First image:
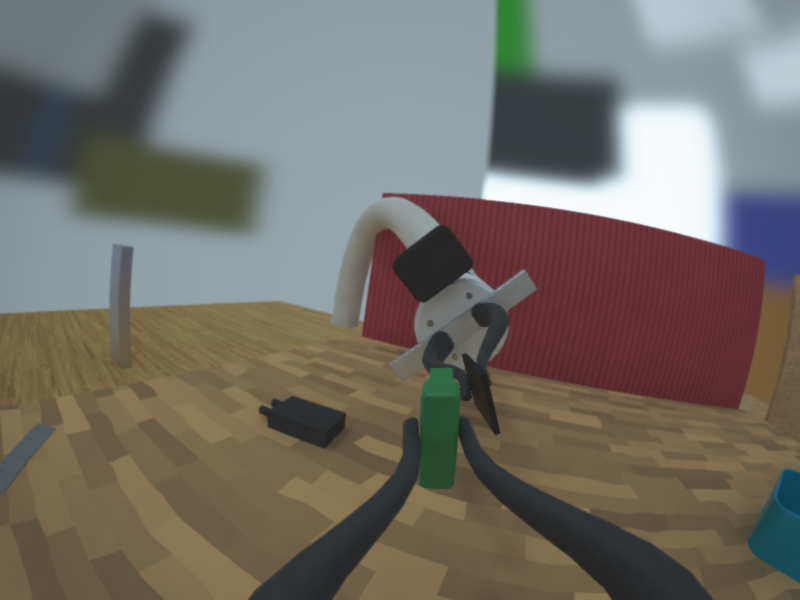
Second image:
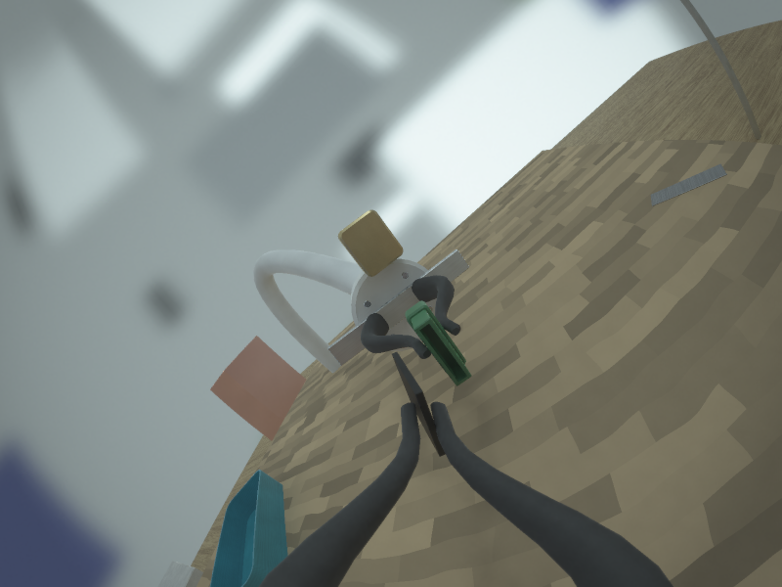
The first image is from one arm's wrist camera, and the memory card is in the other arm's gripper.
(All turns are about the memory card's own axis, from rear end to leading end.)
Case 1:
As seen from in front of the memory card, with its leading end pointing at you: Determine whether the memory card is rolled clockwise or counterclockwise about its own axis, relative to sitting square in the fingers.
clockwise
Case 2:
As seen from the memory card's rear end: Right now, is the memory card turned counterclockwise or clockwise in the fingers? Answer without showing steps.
counterclockwise
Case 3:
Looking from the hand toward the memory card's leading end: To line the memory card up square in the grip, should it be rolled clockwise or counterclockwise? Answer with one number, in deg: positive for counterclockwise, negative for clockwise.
-20
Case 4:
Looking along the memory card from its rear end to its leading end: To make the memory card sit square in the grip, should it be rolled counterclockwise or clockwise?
clockwise
